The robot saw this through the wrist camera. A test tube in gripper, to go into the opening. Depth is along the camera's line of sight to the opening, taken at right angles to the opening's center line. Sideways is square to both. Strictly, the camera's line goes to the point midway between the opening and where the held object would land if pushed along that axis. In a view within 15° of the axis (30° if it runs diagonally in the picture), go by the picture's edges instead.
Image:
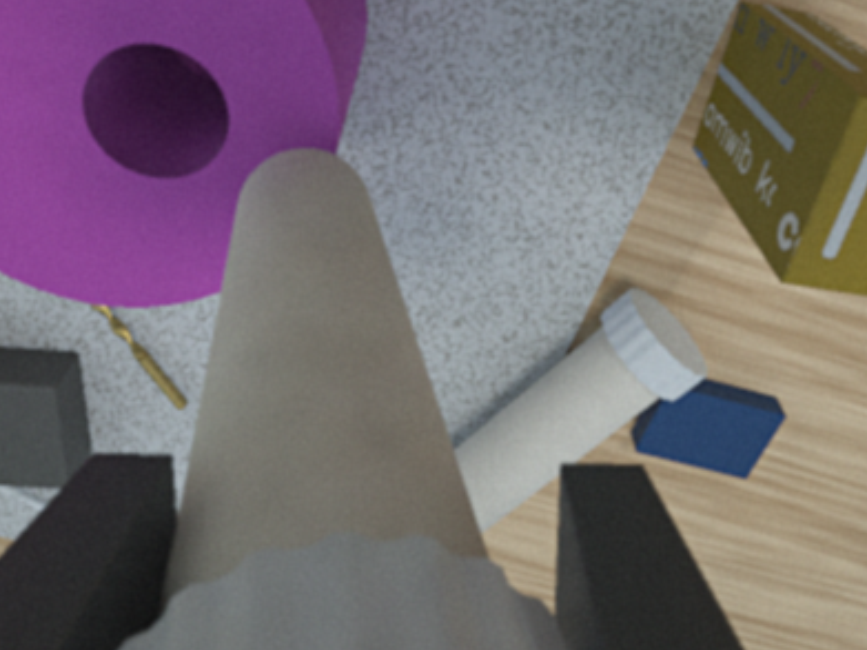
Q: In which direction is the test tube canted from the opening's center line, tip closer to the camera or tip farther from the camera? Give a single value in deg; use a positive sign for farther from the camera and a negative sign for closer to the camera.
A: 15
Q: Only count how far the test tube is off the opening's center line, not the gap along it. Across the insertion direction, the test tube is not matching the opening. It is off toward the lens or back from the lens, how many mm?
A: Back from the lens, 1.1 mm.
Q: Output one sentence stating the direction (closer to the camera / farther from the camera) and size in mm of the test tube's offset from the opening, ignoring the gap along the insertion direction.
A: The test tube is 1.1 mm farther from the camera.
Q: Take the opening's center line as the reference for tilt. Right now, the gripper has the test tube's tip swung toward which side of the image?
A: Left
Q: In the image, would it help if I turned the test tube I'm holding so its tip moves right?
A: Yes
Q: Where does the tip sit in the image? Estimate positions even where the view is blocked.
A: (305, 211)
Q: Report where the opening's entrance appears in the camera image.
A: (155, 113)
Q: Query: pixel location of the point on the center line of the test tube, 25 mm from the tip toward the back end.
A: (307, 252)
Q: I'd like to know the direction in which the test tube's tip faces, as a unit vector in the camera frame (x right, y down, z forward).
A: [-0.16, -0.23, 0.96]
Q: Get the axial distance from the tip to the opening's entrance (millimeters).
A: 7.5
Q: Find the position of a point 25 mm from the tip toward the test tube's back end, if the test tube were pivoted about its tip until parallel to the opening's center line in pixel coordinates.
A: (285, 276)
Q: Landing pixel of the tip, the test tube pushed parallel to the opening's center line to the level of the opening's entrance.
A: (310, 195)
